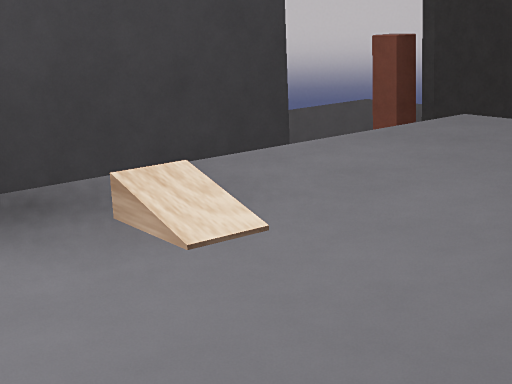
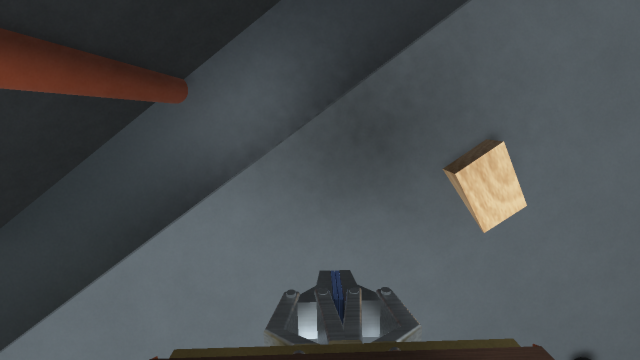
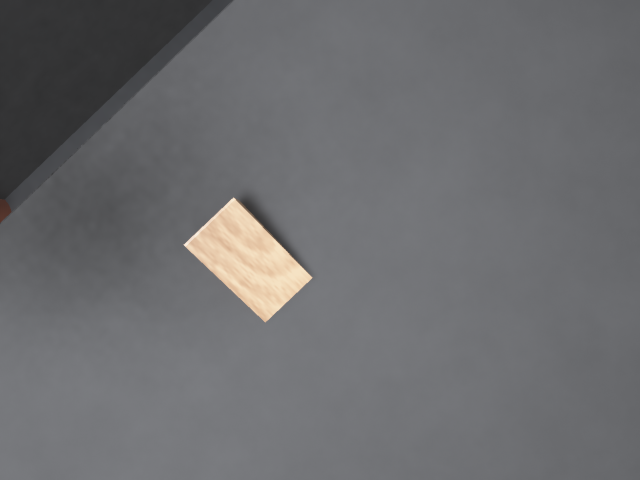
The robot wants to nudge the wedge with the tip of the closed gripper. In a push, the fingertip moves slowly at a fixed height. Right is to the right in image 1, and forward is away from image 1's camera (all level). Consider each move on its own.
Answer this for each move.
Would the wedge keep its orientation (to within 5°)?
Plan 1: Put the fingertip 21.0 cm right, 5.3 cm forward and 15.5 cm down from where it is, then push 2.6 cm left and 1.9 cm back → Yes
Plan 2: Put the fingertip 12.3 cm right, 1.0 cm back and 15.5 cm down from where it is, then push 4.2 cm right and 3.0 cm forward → Yes
